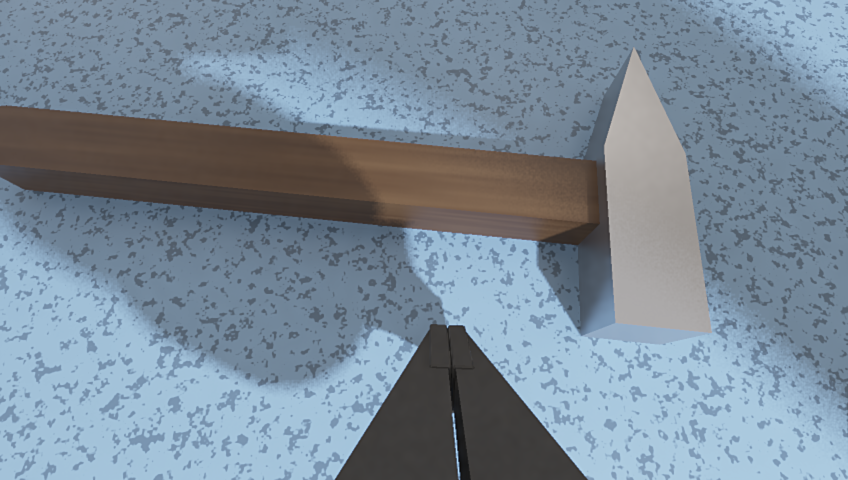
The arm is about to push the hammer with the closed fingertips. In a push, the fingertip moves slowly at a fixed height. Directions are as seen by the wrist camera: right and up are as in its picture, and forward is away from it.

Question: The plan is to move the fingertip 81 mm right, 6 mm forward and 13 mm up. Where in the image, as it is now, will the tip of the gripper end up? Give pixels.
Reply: (672, 303)

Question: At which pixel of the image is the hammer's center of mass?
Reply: (586, 208)

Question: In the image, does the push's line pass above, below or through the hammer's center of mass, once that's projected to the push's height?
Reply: Below it

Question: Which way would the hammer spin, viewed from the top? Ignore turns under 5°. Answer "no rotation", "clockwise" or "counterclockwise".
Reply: counterclockwise
